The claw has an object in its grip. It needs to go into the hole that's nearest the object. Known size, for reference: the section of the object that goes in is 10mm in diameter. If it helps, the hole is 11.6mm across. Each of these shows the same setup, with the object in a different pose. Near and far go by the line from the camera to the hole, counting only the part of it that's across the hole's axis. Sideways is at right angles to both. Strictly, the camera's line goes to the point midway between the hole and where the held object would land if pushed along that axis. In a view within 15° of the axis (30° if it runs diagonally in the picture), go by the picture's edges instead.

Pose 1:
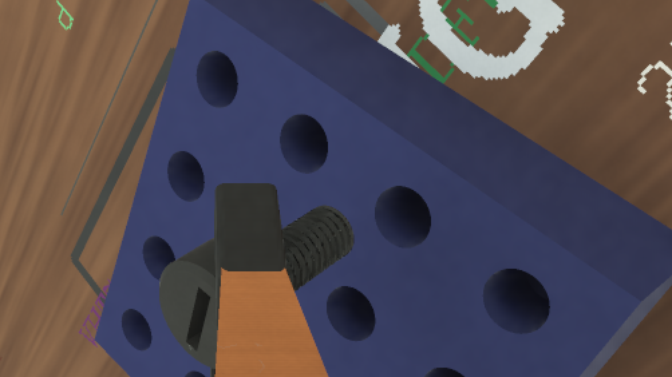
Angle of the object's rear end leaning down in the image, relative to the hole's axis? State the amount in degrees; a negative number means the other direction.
7

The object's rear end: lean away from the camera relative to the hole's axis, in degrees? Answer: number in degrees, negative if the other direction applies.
7

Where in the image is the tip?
[332, 230]

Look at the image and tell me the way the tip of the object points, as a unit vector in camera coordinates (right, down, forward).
[0.72, -0.45, 0.54]

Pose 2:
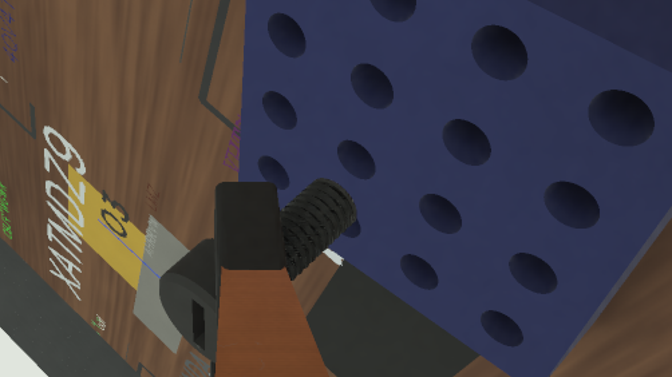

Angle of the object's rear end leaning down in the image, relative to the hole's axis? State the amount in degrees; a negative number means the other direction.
0

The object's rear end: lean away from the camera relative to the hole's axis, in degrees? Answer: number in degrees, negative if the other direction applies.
0

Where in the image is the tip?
[334, 201]

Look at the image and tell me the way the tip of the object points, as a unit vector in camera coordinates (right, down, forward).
[0.70, -0.62, 0.37]

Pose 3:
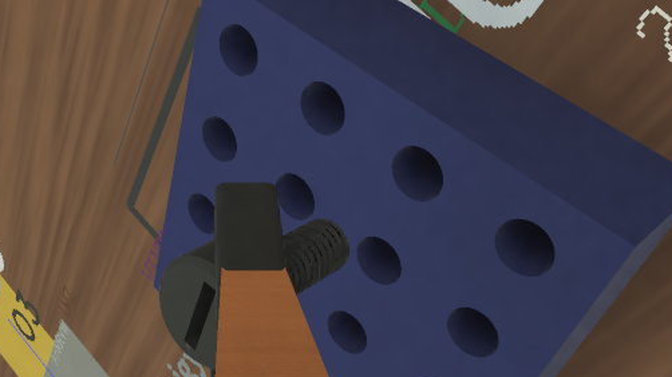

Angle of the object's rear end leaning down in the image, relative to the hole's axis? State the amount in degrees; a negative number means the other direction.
-2

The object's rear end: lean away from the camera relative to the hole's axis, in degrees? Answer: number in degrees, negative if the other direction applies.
-7

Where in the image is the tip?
[326, 243]

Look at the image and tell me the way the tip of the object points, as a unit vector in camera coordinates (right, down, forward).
[0.69, -0.36, 0.62]

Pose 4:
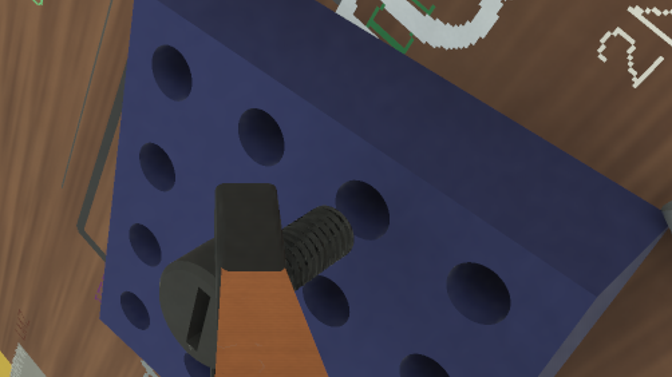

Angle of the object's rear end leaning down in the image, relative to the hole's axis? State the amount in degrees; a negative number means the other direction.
0

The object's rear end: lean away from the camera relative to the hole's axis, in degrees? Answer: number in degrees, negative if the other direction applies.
0

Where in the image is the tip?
[332, 230]

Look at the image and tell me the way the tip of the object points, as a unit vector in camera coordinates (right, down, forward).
[0.72, -0.45, 0.54]
